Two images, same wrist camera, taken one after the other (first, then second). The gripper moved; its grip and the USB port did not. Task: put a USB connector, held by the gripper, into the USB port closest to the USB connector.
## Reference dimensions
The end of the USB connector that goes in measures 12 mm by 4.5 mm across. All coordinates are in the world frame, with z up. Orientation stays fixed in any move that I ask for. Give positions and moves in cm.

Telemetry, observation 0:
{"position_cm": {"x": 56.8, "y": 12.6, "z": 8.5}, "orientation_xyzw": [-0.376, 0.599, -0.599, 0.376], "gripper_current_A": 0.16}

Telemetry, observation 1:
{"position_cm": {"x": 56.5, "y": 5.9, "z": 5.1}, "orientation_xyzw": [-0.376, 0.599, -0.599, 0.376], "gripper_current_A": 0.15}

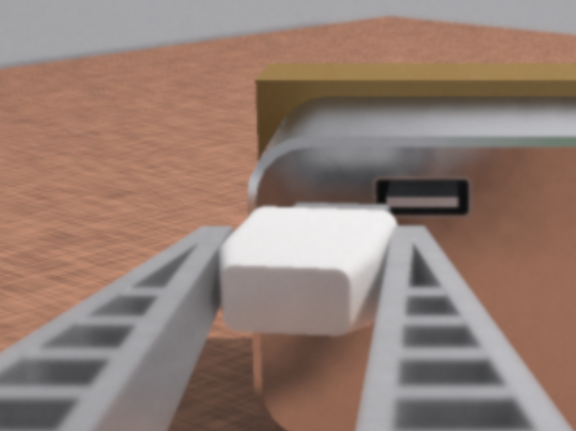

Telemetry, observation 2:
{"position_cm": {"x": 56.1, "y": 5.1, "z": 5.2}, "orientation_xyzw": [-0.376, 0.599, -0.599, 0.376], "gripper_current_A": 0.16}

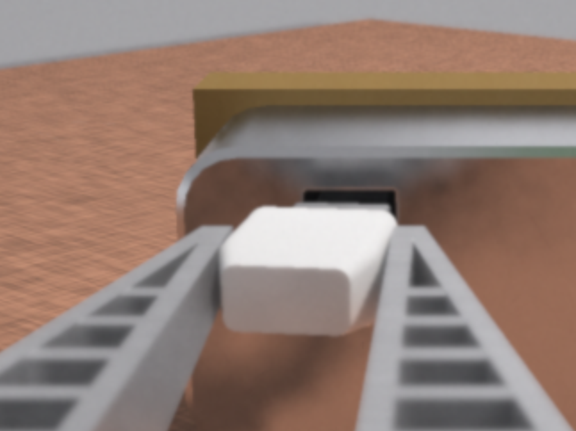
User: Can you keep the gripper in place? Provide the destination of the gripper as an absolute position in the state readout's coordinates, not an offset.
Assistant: {"x": 56.1, "y": 5.1, "z": 5.2}
